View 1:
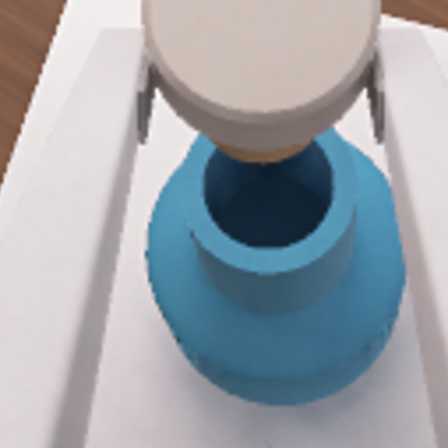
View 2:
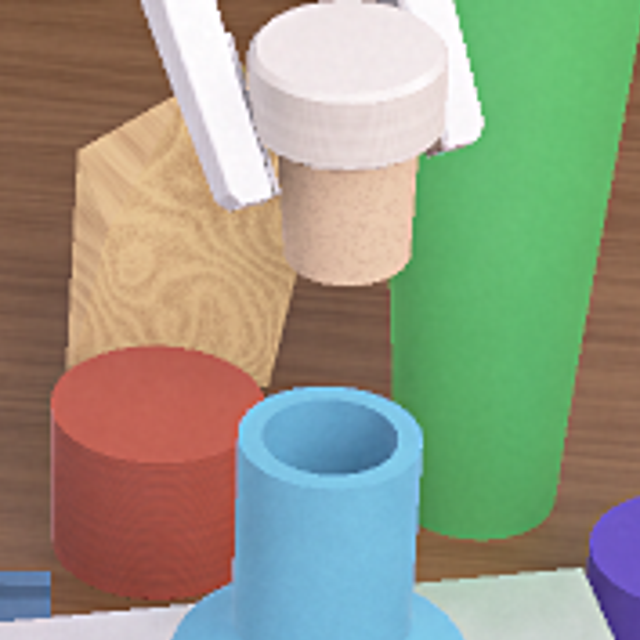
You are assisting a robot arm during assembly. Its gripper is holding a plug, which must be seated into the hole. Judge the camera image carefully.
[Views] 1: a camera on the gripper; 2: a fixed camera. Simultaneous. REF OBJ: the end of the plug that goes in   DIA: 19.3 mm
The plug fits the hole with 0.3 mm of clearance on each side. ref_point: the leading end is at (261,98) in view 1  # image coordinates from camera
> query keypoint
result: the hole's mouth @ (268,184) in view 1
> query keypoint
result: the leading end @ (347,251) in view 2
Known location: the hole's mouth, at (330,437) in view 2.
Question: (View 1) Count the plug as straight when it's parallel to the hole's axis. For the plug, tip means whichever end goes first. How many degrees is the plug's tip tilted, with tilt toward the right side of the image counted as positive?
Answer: -2.3°
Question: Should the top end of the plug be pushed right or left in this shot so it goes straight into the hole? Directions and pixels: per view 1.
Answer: Left.
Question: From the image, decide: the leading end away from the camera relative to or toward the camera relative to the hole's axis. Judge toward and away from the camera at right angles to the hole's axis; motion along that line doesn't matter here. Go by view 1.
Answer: away
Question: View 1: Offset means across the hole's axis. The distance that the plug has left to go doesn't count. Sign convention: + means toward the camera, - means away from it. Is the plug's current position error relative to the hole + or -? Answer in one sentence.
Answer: The error is -.
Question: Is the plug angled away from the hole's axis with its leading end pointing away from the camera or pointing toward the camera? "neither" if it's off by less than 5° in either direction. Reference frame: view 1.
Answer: neither
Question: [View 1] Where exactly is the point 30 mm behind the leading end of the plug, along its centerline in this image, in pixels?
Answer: (261,13)
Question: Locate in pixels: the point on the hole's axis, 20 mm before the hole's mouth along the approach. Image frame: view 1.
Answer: (263,145)
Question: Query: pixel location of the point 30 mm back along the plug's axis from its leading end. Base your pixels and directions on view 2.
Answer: (348,61)
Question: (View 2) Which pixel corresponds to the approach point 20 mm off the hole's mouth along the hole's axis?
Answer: (335,319)
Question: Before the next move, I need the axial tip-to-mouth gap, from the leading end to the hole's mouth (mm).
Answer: 32.6 mm
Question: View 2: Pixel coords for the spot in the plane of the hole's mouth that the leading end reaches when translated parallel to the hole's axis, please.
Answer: (337,446)
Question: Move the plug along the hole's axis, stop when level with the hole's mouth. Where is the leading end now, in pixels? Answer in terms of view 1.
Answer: (269,167)
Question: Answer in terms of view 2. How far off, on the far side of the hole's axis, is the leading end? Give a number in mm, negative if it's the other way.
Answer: -2.4
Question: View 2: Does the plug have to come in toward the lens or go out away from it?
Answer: out
